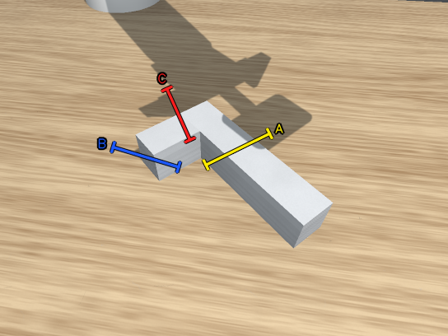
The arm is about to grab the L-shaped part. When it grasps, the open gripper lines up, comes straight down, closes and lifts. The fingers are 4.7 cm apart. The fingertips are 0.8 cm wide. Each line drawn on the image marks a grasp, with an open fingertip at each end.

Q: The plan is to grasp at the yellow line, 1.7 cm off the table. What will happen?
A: It's held firmly, and lifts cleanly.
